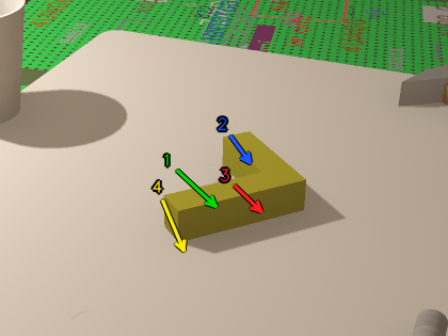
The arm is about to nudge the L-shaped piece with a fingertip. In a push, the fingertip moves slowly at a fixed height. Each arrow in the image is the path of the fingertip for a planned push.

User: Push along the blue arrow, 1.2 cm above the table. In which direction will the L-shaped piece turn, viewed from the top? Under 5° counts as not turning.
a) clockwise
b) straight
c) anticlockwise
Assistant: a

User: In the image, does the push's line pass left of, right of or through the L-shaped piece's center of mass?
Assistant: Right of it

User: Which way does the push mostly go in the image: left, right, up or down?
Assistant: down

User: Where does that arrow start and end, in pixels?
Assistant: From (230, 136) to (249, 162)
